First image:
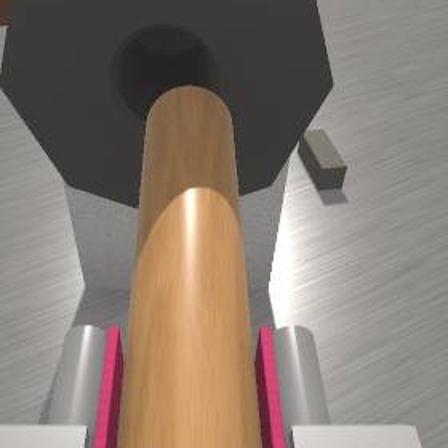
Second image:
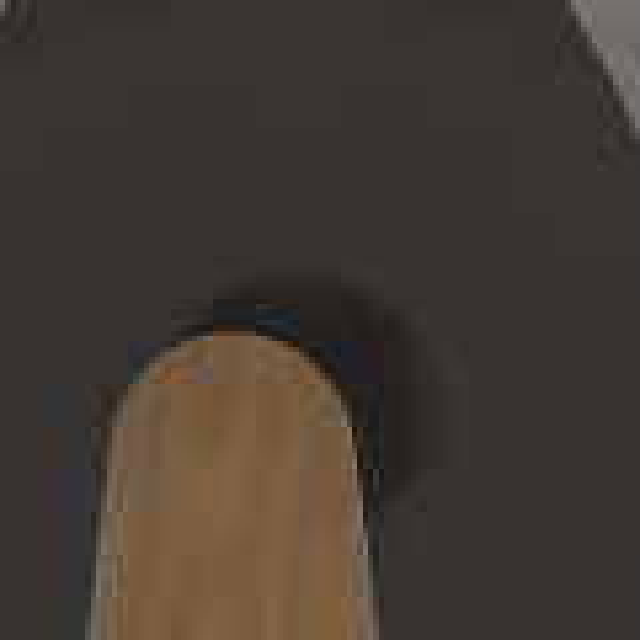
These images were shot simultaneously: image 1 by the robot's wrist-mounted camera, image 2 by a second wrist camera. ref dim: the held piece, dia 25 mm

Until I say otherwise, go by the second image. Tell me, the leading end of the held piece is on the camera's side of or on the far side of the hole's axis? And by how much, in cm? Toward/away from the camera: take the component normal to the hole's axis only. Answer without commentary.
0.55 cm to the camera's side
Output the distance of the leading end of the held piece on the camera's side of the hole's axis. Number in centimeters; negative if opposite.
+0.55
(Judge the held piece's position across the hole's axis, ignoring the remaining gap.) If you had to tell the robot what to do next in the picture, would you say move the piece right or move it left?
I'd say move it right.
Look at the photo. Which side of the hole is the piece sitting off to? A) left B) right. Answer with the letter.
A
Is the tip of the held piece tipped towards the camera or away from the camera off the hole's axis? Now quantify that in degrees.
0°
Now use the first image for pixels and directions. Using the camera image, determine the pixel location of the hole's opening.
[164, 82]
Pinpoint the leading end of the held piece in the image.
[189, 128]
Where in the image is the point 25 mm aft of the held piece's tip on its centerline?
[189, 179]
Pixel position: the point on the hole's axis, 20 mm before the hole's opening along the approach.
[162, 117]
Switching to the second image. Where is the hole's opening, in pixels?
[299, 419]
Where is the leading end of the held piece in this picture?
[232, 455]
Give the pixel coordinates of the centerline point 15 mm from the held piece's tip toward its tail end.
[232, 546]
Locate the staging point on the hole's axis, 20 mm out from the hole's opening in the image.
[306, 529]
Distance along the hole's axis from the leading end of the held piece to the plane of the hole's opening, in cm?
1.65 cm
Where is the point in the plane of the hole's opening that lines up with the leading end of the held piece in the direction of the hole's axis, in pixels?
[232, 370]
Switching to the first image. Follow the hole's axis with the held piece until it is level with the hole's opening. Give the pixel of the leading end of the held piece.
[189, 99]
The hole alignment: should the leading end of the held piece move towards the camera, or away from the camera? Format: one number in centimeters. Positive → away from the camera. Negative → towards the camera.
-0.49
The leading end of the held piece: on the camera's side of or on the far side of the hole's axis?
far side
